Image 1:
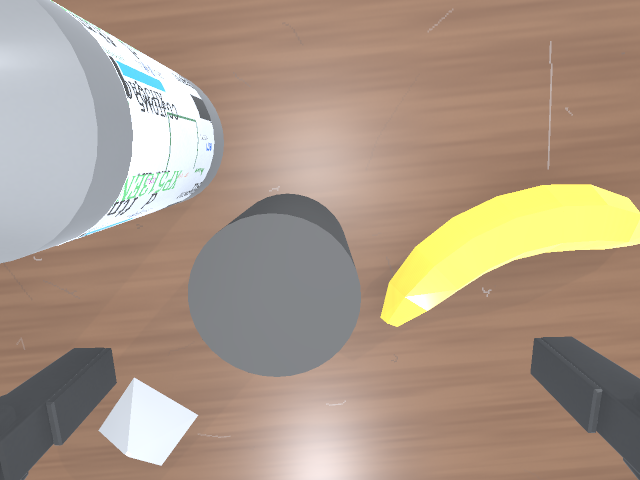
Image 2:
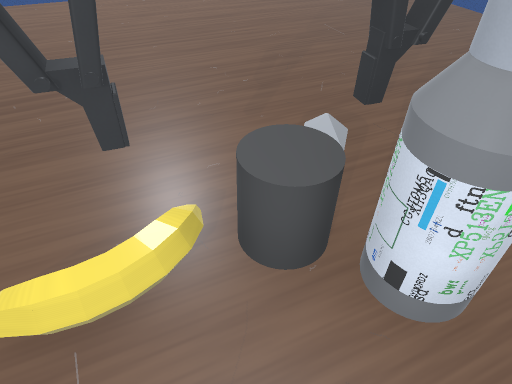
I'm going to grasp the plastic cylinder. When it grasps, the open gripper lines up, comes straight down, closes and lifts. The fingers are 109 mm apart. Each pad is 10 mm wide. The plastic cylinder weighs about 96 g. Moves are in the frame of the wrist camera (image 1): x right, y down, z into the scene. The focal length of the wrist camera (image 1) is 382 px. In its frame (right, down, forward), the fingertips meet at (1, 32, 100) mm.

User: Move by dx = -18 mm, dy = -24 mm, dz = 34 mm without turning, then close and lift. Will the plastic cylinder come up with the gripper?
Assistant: Yes
